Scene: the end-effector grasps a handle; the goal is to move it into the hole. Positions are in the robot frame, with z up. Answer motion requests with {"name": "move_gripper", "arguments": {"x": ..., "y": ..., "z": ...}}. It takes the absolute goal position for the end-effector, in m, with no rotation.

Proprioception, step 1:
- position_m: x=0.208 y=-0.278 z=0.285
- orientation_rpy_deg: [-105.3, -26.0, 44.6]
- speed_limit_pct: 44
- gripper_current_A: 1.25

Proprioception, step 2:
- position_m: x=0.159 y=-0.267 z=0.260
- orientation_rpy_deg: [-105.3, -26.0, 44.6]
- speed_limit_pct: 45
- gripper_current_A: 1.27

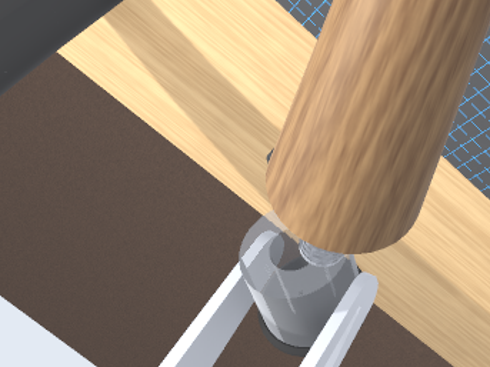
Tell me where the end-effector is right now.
x=0.159 y=-0.267 z=0.260

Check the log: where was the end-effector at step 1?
x=0.208 y=-0.278 z=0.285
